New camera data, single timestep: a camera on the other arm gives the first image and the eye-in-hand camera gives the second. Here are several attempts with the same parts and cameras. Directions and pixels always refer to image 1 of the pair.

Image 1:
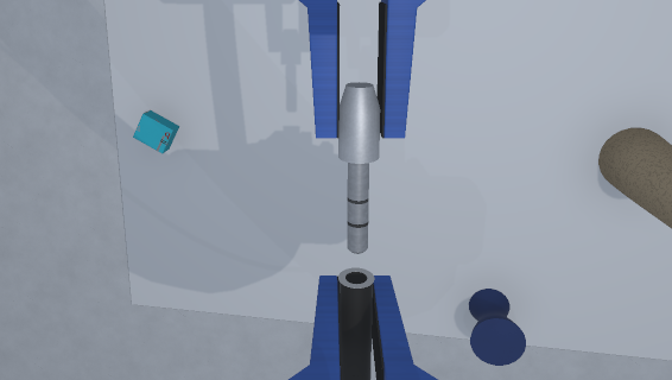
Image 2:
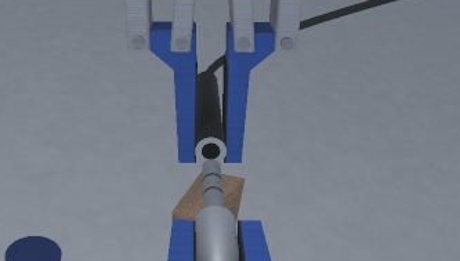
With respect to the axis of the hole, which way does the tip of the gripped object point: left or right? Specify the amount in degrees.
0 degrees

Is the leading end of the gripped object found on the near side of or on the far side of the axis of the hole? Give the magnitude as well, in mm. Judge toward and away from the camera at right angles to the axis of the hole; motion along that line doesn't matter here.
0.0 mm

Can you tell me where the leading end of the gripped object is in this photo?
[357, 250]

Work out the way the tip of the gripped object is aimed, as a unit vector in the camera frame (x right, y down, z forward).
[0.00, 0.98, 0.22]

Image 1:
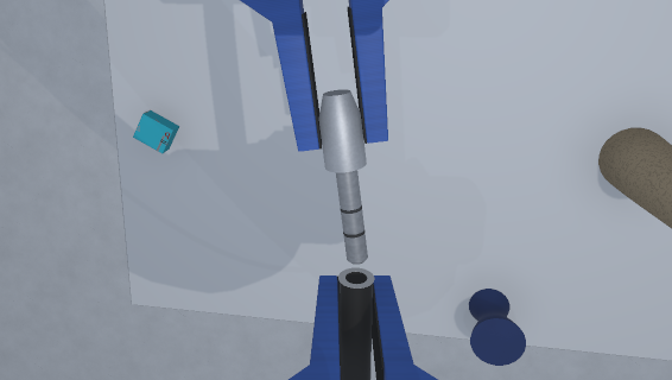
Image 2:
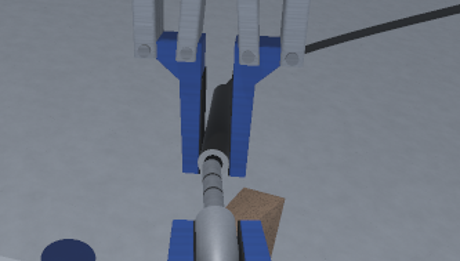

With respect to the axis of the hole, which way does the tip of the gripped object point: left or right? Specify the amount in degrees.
Right, 7 degrees

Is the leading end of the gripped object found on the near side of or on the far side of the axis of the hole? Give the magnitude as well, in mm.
Near side, 3.8 mm

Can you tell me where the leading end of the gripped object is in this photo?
[357, 260]

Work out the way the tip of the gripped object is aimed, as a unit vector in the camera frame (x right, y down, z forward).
[0.12, 0.97, 0.20]

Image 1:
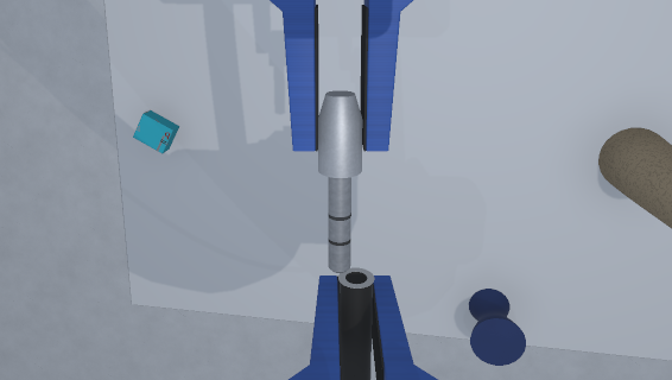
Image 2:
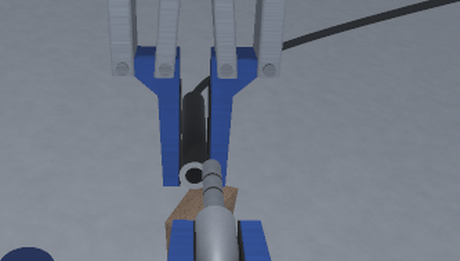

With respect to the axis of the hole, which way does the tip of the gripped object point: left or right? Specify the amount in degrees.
0 degrees

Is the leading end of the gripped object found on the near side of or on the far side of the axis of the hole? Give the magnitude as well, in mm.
Near side, 10.2 mm

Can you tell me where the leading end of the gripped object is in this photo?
[339, 269]

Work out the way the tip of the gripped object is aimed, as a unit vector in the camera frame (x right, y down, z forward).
[0.00, 0.98, 0.22]

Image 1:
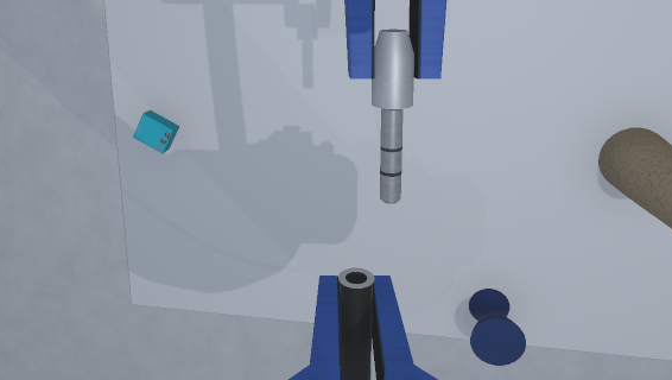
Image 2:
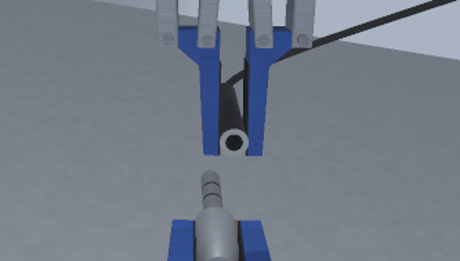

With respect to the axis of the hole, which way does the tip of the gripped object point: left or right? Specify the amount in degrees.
0 degrees

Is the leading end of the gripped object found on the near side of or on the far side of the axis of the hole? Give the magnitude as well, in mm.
Far side, 3.3 mm

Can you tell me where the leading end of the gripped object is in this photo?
[390, 200]

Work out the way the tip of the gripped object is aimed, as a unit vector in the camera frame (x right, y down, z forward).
[0.01, 0.98, 0.22]
